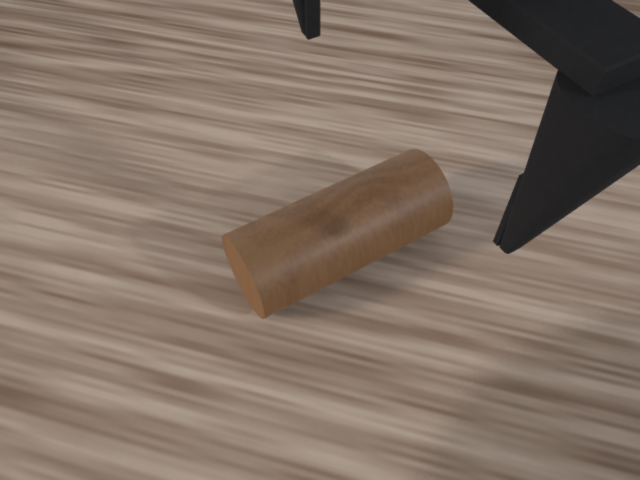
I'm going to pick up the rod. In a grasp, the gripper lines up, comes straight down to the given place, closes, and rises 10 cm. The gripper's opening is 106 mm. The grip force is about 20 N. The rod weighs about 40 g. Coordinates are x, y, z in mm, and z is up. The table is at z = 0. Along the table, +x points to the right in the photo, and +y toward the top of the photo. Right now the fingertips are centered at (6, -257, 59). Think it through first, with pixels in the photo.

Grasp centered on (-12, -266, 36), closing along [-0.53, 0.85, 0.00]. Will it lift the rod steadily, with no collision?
Open fingertips: (262, 105) and (432, 304)
Their height above the table: 36 mm
Way in: clear.
Between the pads: nothing. They close 4 mm short of it.
Answer: No
